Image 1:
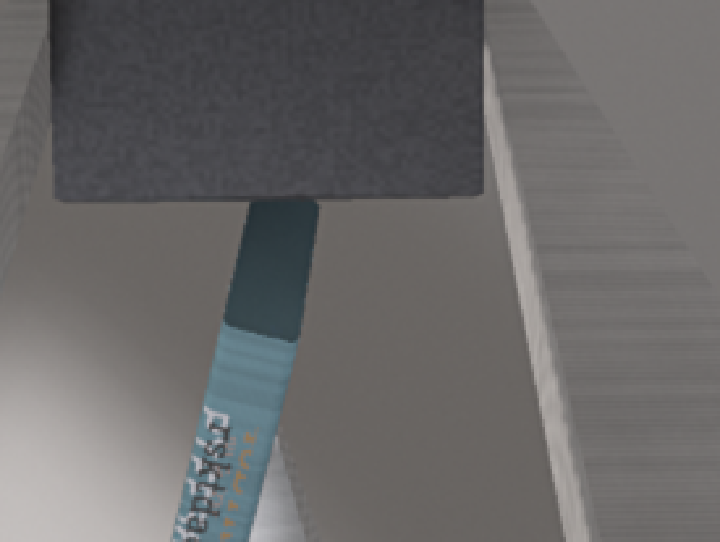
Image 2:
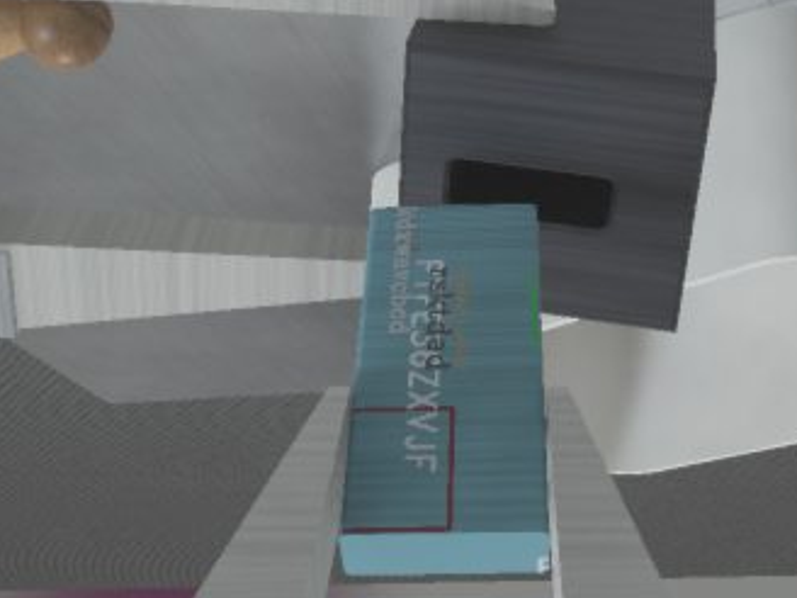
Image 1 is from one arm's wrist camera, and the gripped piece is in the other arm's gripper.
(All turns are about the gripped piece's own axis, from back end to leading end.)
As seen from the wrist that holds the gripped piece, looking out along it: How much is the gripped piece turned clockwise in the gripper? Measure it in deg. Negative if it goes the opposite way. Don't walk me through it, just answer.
-2
